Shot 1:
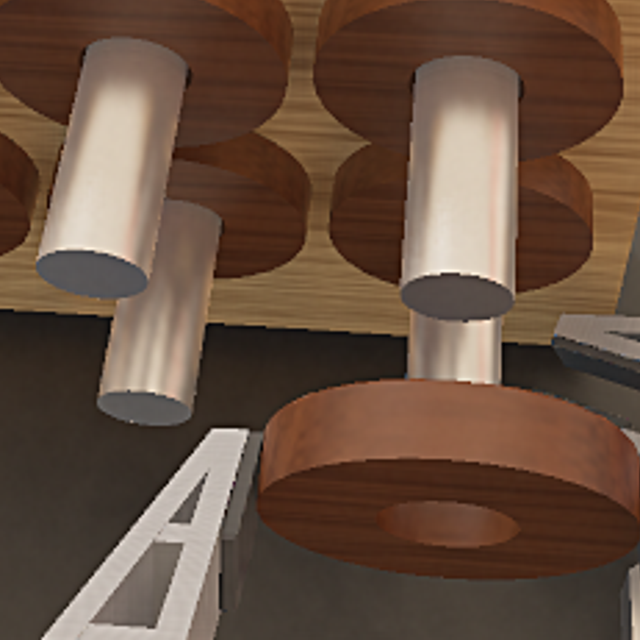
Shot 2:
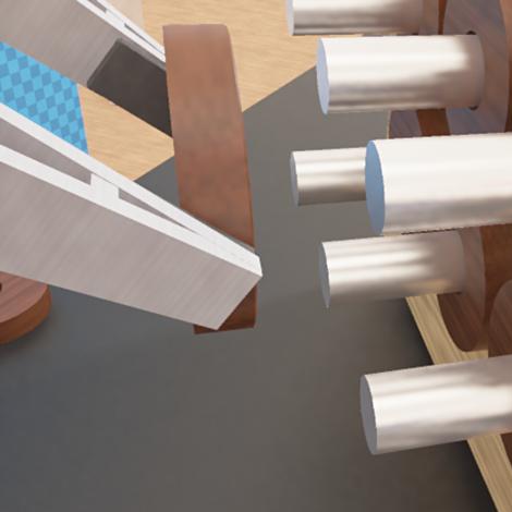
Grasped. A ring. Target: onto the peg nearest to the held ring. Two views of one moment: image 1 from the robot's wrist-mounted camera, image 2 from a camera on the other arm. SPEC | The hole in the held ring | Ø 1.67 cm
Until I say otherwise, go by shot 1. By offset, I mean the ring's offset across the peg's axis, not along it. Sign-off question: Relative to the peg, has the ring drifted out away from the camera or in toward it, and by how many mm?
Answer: In toward the camera, 3.3 mm
